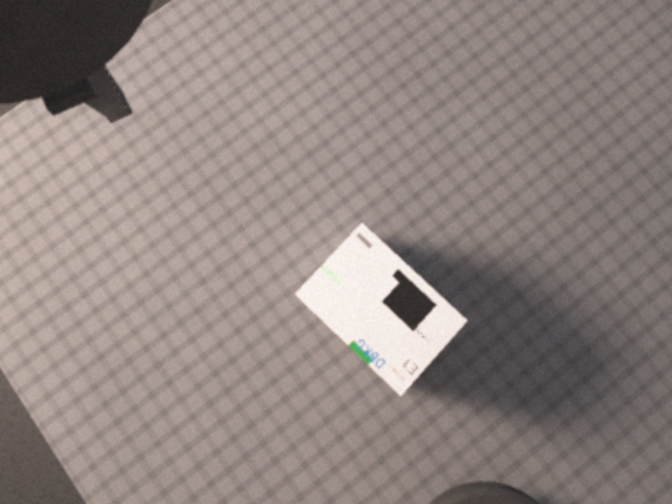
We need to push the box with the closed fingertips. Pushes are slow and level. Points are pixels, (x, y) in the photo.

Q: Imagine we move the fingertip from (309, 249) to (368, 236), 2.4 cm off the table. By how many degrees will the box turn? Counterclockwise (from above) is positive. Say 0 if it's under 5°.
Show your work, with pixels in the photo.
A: In the photo, it goes mostly right.
The center of mass is at (381, 308).
The push's line passes above the center of mass.
Pushing right, above the center of mass, turns it clockwise.
Answer: -25
